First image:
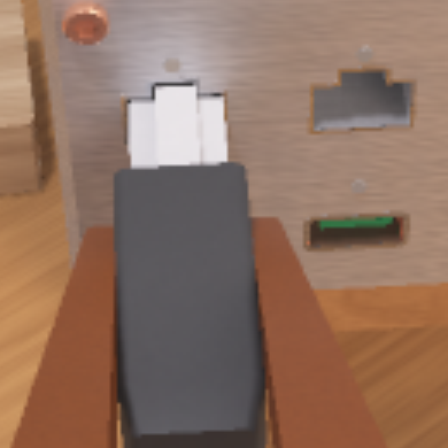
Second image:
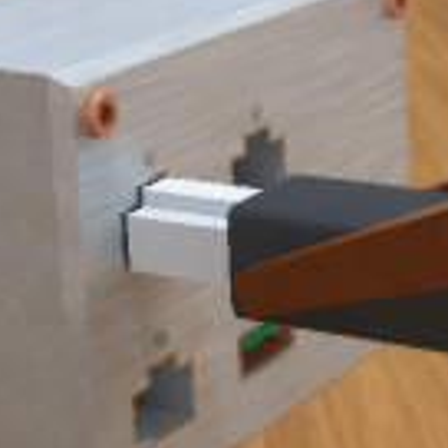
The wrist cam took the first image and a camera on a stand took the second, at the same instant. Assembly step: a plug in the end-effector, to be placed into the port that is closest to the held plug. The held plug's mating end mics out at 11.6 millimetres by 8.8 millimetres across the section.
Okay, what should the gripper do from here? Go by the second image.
It's lined up and straight, so push it straight in.
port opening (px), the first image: (175, 117)
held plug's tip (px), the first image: (176, 118)
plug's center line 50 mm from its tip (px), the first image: (193, 436)
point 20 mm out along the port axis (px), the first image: (181, 231)
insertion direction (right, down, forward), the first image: [-0.02, -0.73, 0.68]
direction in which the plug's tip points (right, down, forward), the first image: [-0.02, -0.73, 0.68]
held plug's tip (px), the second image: (155, 228)
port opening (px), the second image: (153, 227)
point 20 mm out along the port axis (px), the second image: (299, 248)
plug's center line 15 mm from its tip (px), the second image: (263, 243)
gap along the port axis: 0.2 mm
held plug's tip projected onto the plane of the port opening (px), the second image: (154, 228)
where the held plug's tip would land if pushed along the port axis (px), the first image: (176, 117)
